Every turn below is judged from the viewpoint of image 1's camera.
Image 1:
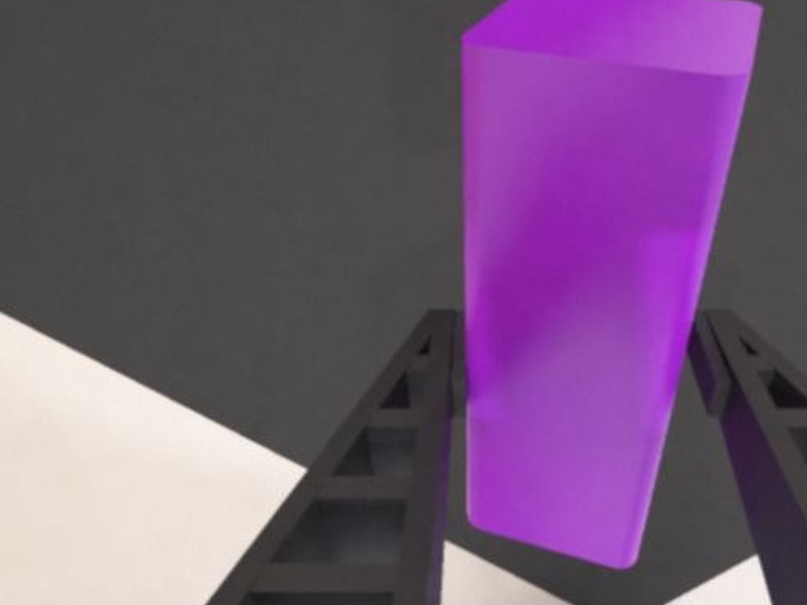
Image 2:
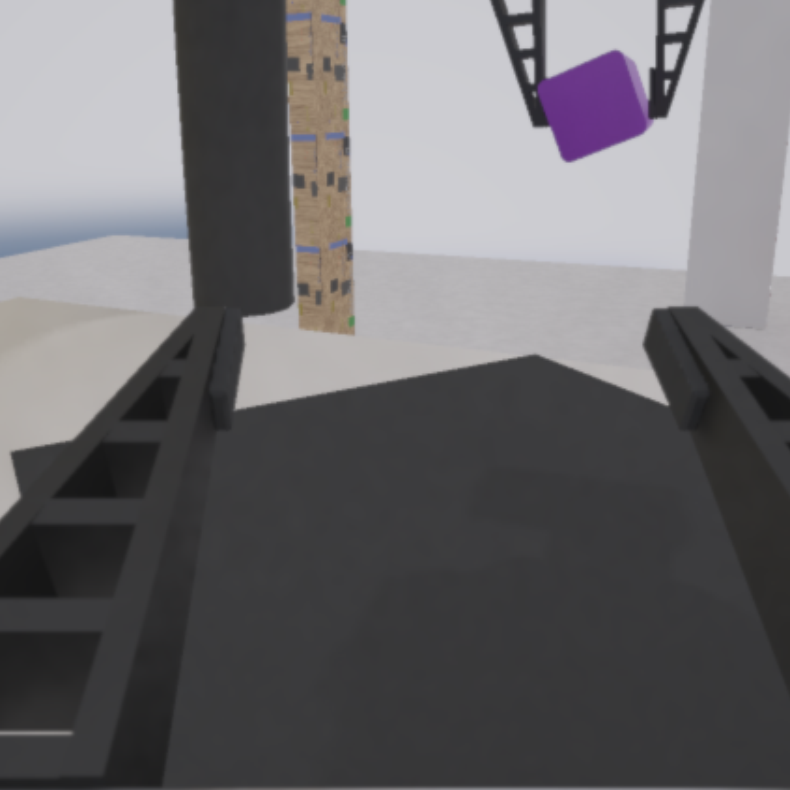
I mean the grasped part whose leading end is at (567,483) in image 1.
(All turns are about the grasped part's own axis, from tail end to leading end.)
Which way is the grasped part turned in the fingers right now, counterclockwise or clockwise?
Clockwise
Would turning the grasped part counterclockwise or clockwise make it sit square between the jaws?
Counterclockwise
